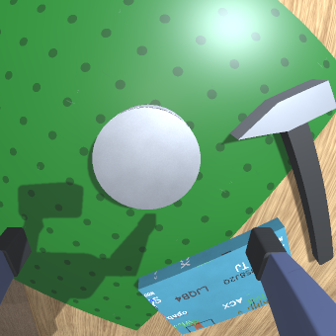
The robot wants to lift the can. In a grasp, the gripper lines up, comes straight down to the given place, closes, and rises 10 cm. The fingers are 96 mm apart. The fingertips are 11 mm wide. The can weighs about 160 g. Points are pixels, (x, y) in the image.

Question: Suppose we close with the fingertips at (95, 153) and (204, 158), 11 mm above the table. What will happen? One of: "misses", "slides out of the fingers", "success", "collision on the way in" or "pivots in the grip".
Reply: success
